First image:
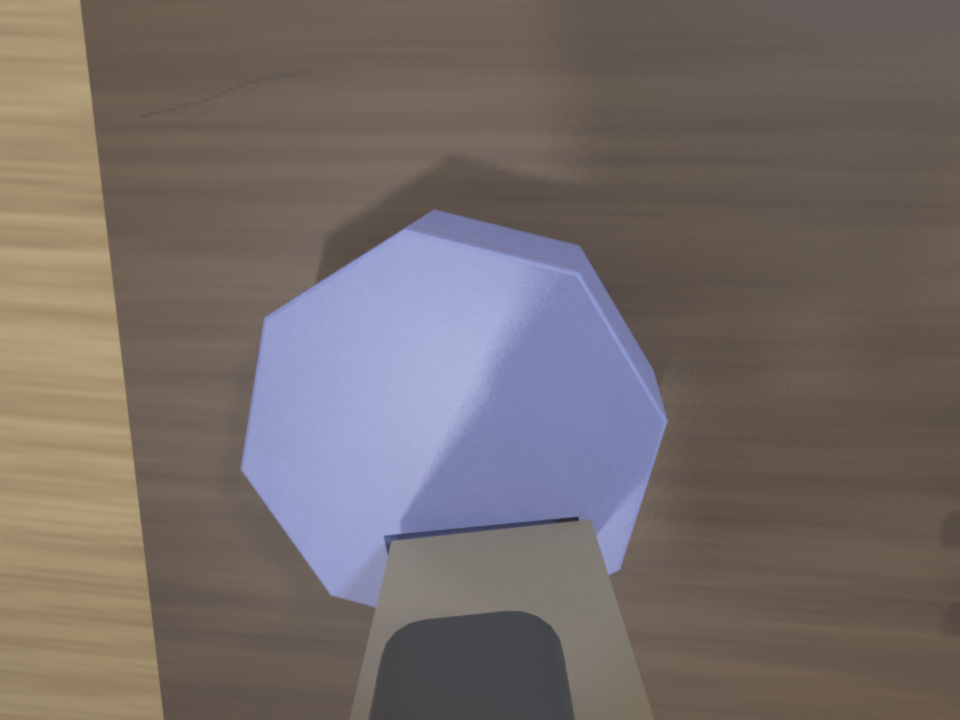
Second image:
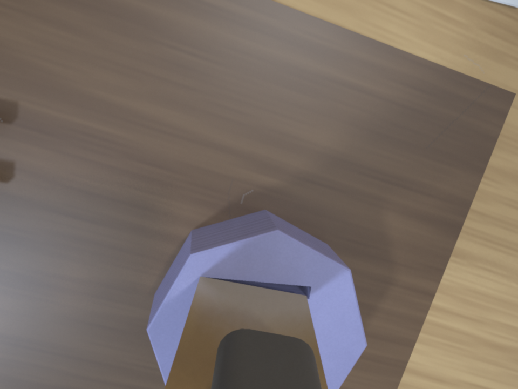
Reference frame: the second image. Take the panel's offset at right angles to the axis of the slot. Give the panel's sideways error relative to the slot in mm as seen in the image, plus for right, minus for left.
-2.4 mm
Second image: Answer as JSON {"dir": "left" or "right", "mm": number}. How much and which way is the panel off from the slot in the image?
{"dir": "left", "mm": 2.4}
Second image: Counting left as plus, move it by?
-2.4 mm
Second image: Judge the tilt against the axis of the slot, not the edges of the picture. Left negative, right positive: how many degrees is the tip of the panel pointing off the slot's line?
7.5°
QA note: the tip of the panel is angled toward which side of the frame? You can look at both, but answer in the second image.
Right
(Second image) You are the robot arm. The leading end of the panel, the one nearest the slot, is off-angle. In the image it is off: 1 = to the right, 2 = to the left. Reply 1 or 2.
1
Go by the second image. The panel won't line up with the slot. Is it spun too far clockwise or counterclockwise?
It's spun 2.7° too far clockwise.
